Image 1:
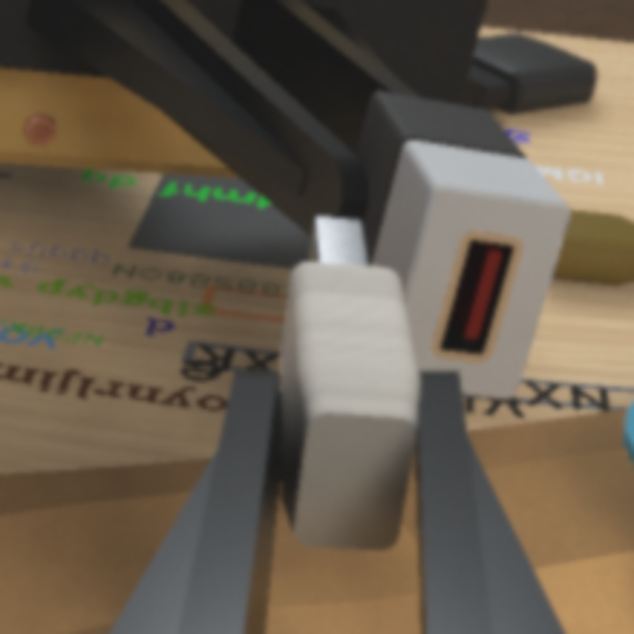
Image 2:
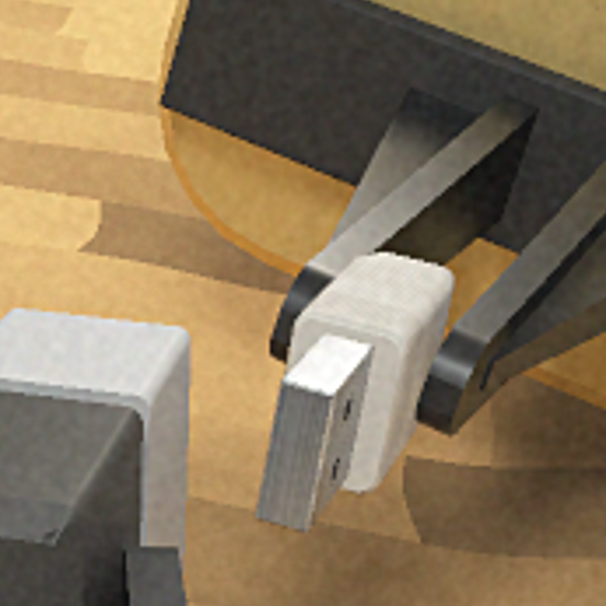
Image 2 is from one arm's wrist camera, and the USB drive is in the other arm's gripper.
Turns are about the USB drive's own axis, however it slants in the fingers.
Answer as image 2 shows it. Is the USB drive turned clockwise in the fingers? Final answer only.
No
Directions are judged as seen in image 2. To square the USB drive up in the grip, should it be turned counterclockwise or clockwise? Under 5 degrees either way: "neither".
Clockwise
